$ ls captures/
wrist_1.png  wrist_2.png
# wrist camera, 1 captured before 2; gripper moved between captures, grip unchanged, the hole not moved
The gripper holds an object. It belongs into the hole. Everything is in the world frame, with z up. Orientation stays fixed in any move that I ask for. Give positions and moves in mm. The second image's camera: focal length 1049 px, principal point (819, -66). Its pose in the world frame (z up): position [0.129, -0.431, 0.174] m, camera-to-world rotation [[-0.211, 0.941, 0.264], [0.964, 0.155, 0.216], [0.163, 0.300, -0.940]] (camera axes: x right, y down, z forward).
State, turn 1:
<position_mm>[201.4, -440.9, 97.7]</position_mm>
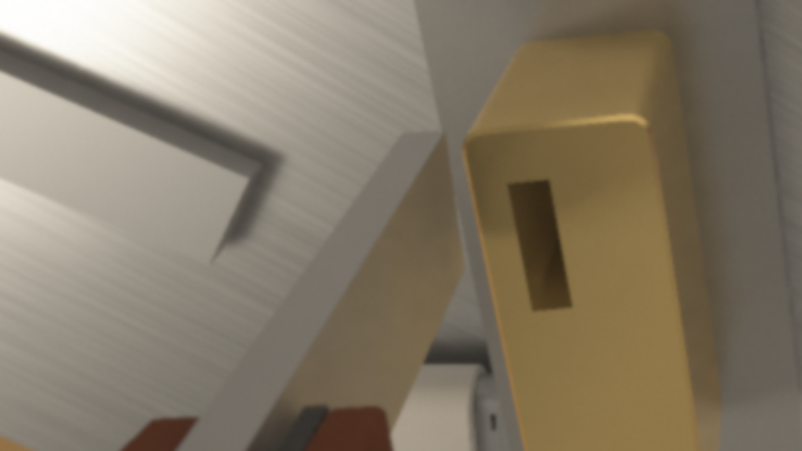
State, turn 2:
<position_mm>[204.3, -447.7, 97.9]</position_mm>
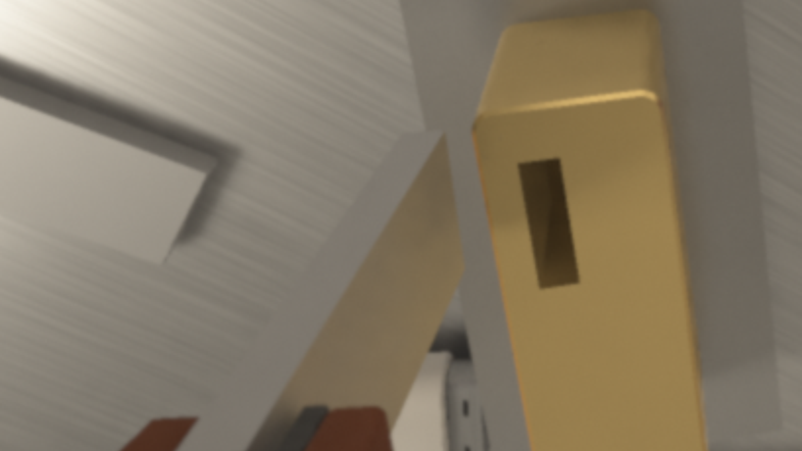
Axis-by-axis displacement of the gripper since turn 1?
[2.9, -6.8, 0.2]
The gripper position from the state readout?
[204.3, -447.7, 97.9]
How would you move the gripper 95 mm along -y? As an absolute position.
[204.3, -542.7, 97.9]
